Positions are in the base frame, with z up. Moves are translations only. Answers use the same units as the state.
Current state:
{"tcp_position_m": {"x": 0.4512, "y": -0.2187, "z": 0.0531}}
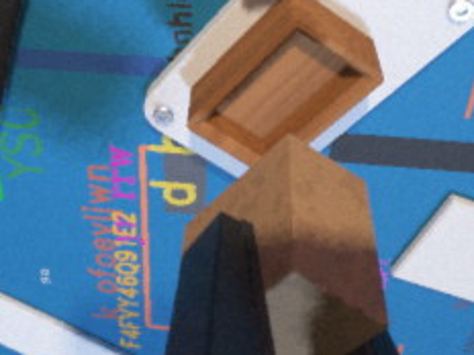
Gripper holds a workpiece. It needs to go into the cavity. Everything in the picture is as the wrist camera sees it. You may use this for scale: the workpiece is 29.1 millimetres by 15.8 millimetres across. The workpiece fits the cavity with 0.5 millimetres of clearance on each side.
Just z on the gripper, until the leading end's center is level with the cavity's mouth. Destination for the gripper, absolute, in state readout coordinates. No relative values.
{"x": 0.4512, "y": -0.2187, "z": 0.0294}
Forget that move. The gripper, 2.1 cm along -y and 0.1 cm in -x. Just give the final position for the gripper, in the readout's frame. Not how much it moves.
{"x": 0.4502, "y": -0.2397, "z": 0.0531}
